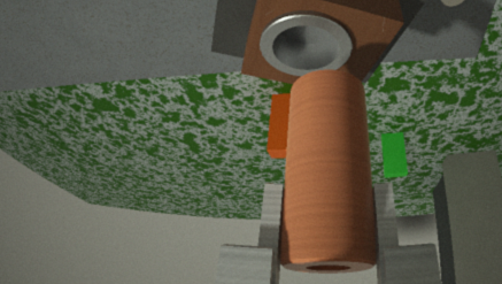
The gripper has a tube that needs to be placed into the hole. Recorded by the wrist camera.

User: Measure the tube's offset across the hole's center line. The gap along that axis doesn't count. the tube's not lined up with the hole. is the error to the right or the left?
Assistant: to the right
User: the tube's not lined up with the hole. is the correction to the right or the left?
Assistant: to the left
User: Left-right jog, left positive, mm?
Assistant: 10.4 mm
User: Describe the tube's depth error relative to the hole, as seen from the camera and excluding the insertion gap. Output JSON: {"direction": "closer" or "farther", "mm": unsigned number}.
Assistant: {"direction": "closer", "mm": 2.0}
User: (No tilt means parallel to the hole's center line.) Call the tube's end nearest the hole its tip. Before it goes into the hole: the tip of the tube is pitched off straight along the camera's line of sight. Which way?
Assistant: Away from the lens
